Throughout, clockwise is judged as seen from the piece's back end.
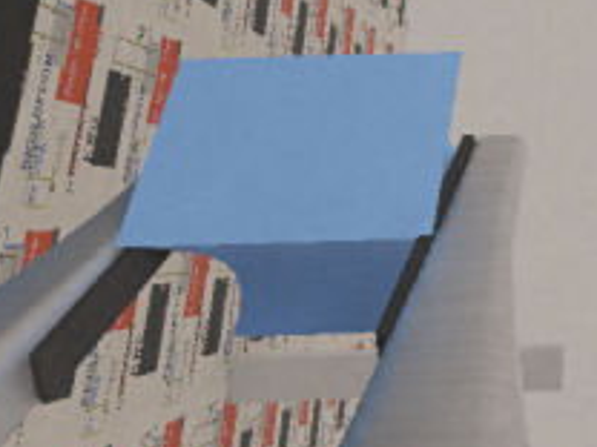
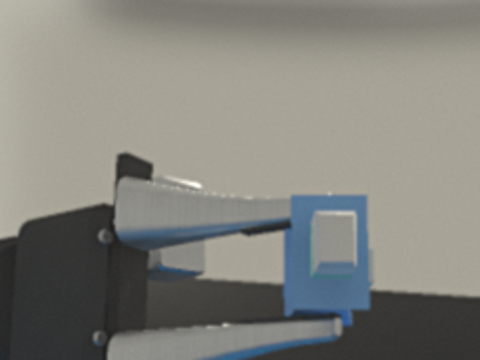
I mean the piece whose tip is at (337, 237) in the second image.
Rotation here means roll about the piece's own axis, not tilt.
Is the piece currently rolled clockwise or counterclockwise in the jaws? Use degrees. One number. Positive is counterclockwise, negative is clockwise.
-2
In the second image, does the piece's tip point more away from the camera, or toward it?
Toward
